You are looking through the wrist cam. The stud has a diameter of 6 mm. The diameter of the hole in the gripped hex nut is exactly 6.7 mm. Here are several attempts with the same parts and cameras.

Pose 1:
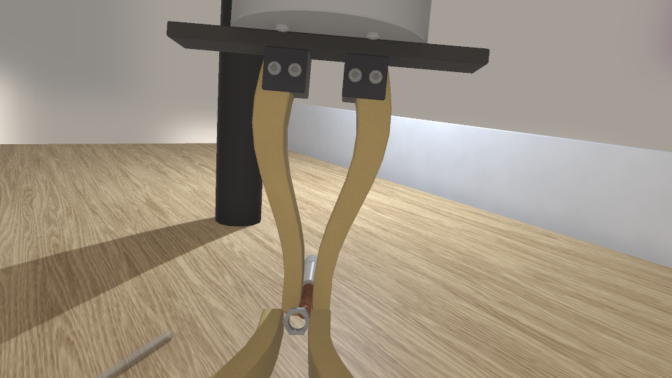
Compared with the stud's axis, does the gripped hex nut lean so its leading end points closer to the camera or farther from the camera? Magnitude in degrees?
Farther, 20°
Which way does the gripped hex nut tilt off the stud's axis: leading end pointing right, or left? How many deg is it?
Right, 3°
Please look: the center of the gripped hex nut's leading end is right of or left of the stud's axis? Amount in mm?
Left, 2.2 mm
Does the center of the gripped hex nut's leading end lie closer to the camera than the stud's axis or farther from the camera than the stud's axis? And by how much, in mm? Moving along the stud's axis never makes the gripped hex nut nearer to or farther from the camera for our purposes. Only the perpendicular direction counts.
Farther, 1.3 mm

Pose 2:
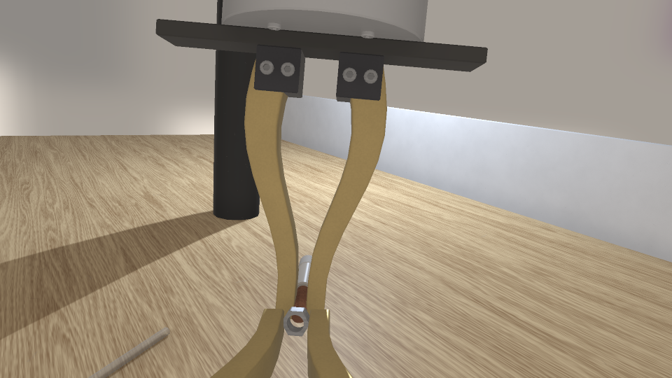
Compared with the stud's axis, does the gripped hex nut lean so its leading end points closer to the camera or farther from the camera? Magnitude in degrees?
Farther, 8°
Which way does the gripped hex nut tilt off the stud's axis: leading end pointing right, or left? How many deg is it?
Right, 10°
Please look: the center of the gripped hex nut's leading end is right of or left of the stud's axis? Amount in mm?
0.0 mm
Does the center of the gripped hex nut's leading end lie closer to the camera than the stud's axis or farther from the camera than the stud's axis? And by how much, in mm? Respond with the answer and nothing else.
Farther, 0.3 mm

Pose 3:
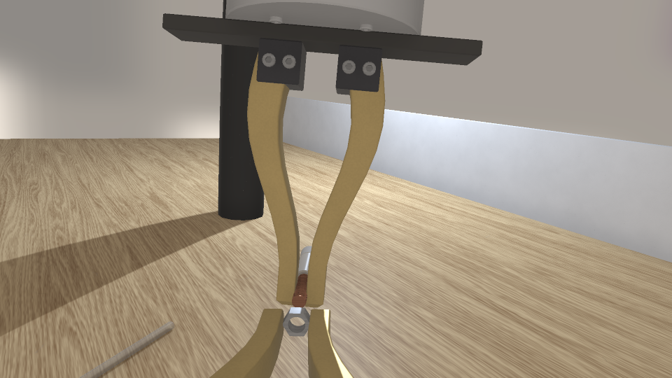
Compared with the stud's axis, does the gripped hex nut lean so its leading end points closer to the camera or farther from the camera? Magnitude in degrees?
Closer, 1°
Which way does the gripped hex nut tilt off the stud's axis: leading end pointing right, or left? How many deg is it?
Right, 1°
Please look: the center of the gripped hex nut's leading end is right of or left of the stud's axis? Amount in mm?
Right, 1.1 mm
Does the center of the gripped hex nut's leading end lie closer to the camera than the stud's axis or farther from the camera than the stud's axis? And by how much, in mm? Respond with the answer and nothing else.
Farther, 3.1 mm

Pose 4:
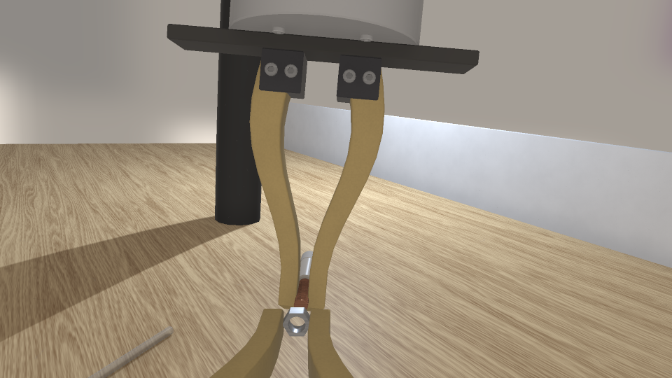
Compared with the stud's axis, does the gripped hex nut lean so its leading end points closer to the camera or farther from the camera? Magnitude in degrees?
0°
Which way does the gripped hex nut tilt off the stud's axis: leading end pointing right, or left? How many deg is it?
0°
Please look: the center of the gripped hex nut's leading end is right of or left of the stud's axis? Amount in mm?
Left, 0.2 mm
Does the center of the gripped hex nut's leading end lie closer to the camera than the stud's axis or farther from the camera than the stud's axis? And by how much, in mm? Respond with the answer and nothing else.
Farther, 0.1 mm

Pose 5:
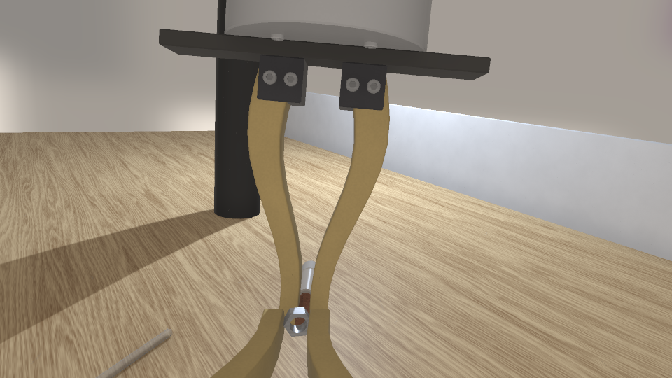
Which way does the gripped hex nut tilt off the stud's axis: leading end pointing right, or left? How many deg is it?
Left, 11°
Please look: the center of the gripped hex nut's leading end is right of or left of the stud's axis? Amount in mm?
Left, 2.3 mm
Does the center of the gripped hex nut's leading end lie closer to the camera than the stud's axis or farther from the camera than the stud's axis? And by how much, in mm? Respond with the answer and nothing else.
Closer, 3.6 mm
